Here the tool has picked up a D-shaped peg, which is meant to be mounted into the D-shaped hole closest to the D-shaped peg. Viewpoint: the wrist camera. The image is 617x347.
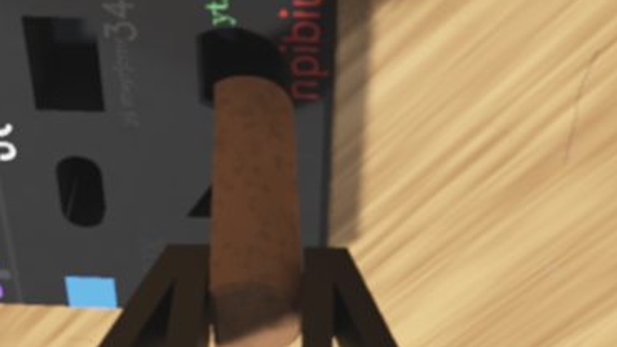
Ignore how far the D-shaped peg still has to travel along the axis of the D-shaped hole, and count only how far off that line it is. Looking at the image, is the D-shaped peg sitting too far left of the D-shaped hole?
No

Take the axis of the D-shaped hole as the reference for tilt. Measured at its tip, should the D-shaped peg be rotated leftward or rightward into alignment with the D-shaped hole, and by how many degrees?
Rightward, 4°

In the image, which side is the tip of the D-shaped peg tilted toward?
Left

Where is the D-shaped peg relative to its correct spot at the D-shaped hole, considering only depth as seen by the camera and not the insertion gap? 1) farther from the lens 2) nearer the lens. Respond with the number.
1

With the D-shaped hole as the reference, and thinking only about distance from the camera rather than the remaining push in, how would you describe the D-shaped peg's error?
Further from the camera than the target
